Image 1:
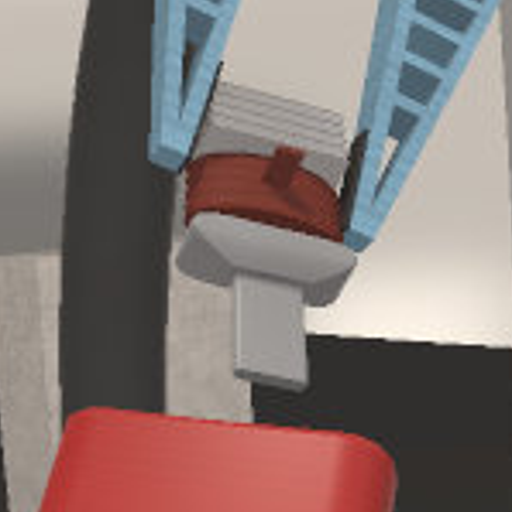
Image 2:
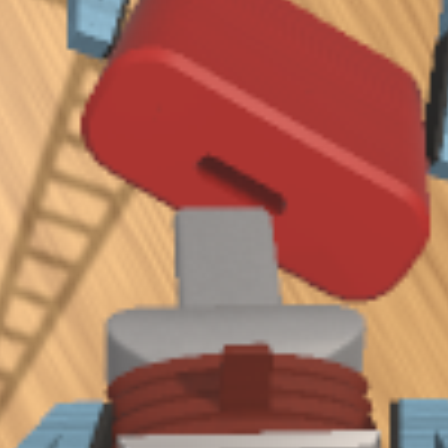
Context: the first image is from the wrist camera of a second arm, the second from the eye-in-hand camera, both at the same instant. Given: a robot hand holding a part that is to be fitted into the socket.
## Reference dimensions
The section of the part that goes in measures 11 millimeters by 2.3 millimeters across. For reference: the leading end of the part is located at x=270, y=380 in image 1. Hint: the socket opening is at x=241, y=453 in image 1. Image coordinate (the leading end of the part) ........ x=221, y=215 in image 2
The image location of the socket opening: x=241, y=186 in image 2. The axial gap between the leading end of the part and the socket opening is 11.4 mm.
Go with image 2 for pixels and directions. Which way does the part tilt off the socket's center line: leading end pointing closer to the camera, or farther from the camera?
closer
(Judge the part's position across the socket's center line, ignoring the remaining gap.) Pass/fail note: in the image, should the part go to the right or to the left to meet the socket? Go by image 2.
To the right
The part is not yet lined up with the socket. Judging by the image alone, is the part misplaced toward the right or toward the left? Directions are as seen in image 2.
Toward the left
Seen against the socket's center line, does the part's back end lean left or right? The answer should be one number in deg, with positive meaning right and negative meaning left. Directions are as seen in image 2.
11
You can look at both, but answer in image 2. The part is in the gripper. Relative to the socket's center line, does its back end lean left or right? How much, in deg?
11° right
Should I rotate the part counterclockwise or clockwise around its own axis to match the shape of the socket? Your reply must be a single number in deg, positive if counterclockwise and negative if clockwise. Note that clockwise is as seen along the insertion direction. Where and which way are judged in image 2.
-28
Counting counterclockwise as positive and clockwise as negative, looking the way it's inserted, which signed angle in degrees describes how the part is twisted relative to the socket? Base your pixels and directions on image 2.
28°
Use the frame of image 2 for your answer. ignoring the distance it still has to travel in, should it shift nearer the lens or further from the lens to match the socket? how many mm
further from the lens, 1 mm
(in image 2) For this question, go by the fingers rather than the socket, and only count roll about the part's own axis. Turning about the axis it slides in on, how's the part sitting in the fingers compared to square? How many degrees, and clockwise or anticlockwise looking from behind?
7 degrees clockwise
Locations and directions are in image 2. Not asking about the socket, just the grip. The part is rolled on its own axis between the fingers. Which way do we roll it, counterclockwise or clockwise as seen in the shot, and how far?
Counterclockwise, 7°
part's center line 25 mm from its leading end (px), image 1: x=266, y=251
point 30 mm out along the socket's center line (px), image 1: x=283, y=273
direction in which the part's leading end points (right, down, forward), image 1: [0.05, 0.68, -0.73]
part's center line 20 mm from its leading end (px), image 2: x=232, y=336
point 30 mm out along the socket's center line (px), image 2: x=216, y=306
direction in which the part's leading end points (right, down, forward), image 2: [-0.13, -0.46, 0.88]
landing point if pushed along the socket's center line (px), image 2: x=230, y=174
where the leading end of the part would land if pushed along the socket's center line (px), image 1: x=253, y=452
